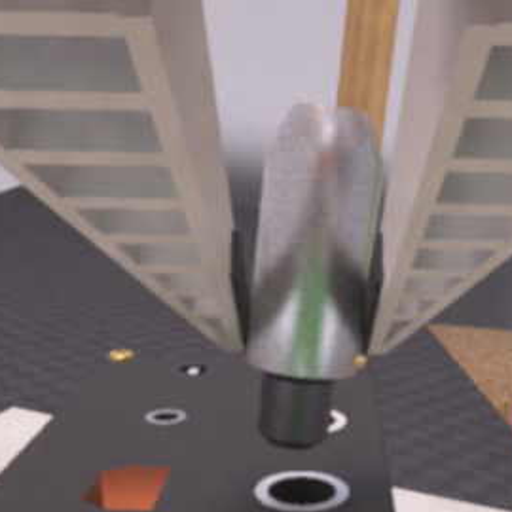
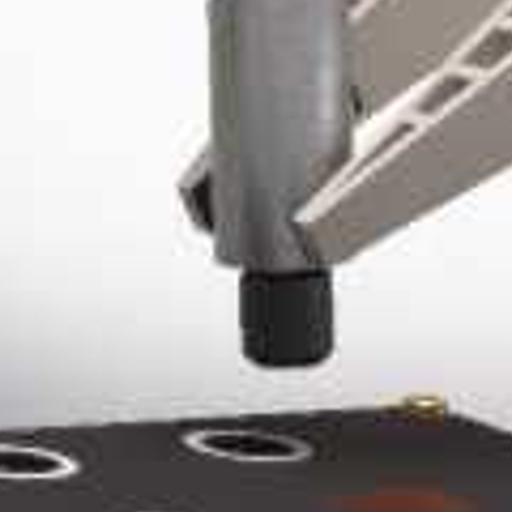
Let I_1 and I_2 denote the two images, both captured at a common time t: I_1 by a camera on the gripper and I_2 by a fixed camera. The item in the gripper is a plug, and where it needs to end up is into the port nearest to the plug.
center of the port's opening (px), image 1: [302, 490]
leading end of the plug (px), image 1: [291, 442]
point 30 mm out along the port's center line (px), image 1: [303, 334]
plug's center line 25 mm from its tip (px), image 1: [308, 301]
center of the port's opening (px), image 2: [248, 445]
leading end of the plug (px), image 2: [288, 364]
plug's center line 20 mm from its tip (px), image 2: [284, 214]
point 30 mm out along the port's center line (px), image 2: [270, 224]
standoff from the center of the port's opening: 11.4 mm
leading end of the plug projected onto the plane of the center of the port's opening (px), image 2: [279, 447]
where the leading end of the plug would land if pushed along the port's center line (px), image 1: [291, 499]

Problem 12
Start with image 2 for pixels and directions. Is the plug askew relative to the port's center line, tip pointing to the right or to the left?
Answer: right

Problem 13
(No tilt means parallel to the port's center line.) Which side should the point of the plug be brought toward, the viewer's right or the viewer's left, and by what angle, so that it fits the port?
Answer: The viewer's left, 8°

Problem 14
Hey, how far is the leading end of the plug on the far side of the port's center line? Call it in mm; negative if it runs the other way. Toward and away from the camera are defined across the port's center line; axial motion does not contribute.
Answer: 1.2

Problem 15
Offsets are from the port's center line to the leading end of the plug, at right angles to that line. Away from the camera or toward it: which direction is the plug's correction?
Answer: Toward the camera.

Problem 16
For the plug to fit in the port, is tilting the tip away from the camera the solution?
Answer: Yes
